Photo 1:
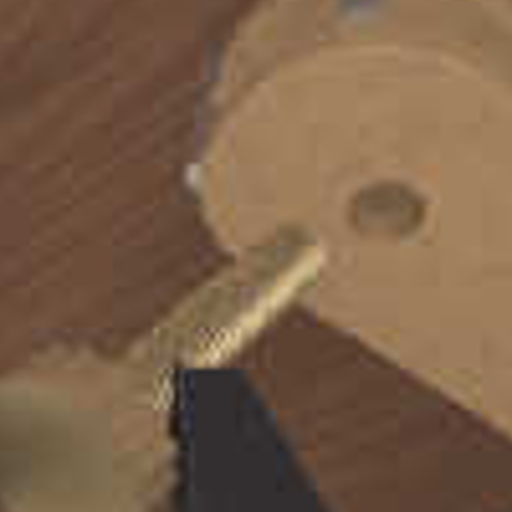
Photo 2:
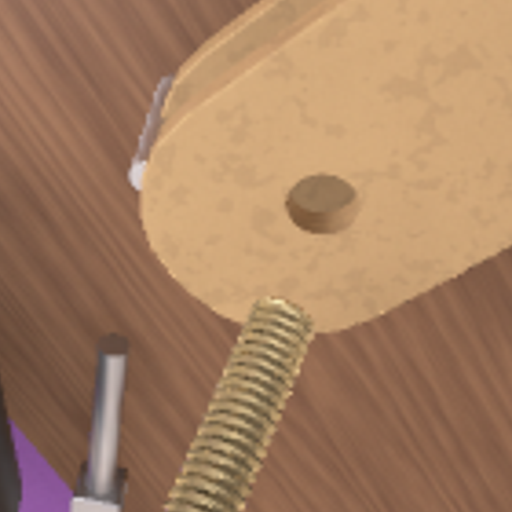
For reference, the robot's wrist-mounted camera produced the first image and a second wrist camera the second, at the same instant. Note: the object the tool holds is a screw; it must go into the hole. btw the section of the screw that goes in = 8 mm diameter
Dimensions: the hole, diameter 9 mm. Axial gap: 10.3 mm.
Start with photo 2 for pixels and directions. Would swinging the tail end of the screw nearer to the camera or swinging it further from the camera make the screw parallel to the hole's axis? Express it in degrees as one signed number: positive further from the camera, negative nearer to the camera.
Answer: -20
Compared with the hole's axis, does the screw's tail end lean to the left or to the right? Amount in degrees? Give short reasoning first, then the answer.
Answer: Tip at x=284, y=314
20 mm back along its center line: x=219, y=470
If it were straight, that would be at x=279, y=448
The difference has a component of 62.7 px to the left
At about 9.75 px/mm, that's 62.7 / 9.75 = 6.4 mm
Its tail end leans asin(6.4 / 20) = 19° that way, so its tip points to the right
Answer: 19° left
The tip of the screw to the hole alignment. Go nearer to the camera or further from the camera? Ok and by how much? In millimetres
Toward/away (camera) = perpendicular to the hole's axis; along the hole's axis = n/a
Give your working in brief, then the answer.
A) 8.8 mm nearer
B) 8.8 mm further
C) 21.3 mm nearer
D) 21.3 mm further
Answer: Photo 2: tip at x=284, y=314, hole at x=322, y=205
Photo 1: tip at x=298, y=251, hole at x=386, y=212
Let g be the gap along the axis, d the offset away from photo 2's camera, and s the offset to the right in photo 2
s ≈ -4.4 mm
In photo 2 it looks 13.0 mm out along the axis: 0.56 g + 0.83 d + 0.03 s = 13.0
In photo 1 it looks -9.4 mm across the axis (right is positive): -0.99 d + 0.16 s = -9.4
Solving: g = 10.4 mm, d = 8.8 mm
Answer: A
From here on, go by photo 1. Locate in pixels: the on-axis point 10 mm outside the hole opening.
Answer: x=384, y=268
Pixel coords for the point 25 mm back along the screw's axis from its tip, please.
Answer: x=190, y=346
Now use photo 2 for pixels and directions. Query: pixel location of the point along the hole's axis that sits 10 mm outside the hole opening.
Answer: x=323, y=254
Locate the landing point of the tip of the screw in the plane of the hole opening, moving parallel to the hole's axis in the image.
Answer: x=286, y=261
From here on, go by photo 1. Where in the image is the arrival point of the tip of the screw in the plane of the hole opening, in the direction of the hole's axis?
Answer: x=304, y=194
